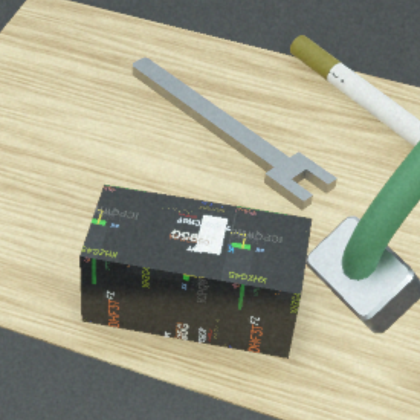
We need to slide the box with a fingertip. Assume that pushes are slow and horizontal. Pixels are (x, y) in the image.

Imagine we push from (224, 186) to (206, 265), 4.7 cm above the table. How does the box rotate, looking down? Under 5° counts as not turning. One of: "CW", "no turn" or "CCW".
CW
